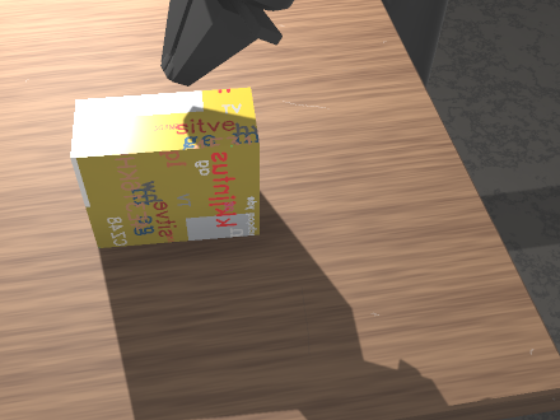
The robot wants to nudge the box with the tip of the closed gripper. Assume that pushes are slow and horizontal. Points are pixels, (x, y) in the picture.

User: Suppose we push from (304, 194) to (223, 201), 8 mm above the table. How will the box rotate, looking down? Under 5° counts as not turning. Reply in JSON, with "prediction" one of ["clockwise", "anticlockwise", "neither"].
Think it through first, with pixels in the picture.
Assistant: In the picture, it goes mostly left.
The center of mass is at (171, 170). Projected to the push's height, it's at (176, 204).
The push's line passes through the center of mass.
Pushing left, through the center of mass, slides it with almost no turn.
Answer: {"prediction": "neither"}
